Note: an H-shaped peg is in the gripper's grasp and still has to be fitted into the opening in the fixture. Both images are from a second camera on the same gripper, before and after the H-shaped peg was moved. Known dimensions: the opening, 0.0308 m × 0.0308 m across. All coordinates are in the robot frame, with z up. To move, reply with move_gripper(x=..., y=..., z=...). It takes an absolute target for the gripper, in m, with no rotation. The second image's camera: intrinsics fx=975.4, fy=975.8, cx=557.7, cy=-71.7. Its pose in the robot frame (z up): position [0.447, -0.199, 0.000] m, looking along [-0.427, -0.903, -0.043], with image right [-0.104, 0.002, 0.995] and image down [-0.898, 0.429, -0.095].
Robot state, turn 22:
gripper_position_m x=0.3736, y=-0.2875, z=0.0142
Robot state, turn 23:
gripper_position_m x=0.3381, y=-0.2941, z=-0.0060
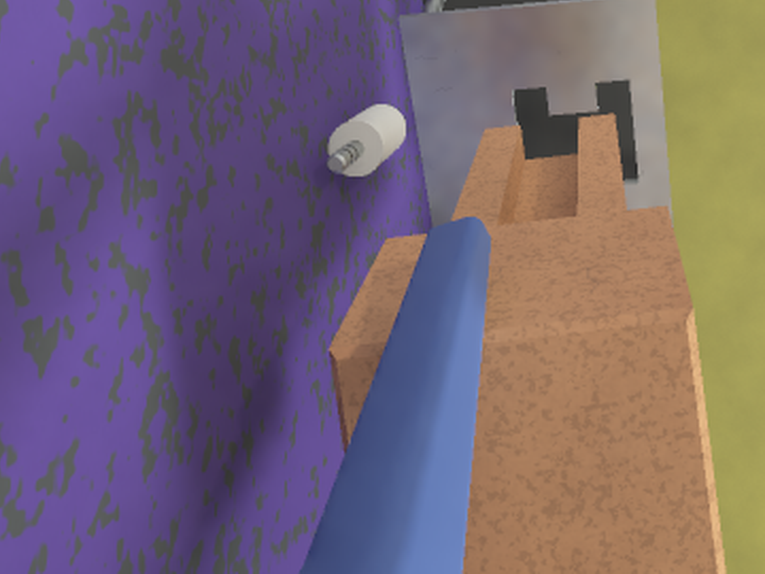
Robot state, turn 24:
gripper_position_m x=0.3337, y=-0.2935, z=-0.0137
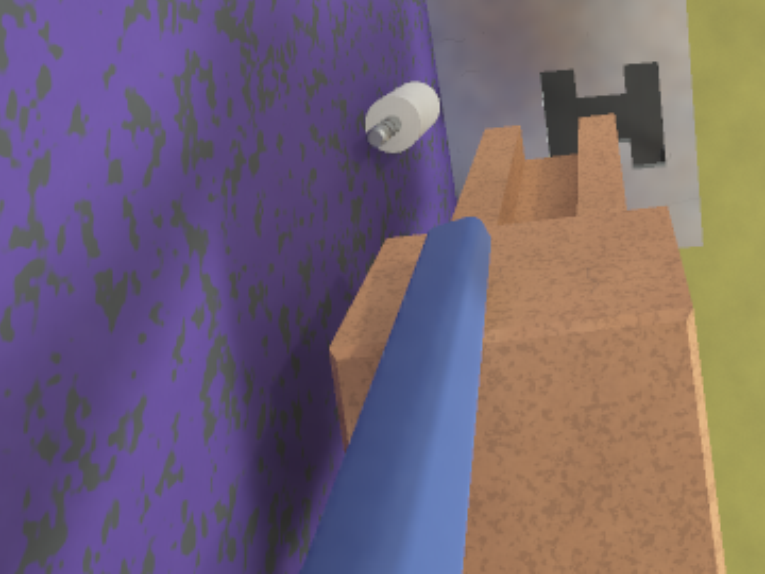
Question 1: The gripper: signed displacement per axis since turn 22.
x=-0.0399, y=-0.0060, z=-0.0279
